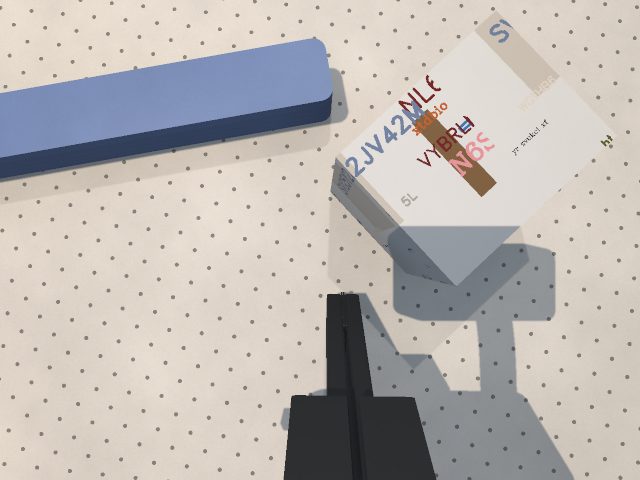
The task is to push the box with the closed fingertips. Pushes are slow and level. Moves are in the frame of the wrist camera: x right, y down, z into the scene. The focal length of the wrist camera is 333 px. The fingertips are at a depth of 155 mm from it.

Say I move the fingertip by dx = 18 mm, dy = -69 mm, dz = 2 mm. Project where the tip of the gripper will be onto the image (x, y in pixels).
(379, 162)

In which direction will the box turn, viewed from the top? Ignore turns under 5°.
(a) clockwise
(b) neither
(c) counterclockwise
a

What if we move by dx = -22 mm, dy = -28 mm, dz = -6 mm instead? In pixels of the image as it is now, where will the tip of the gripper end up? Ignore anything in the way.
(293, 249)
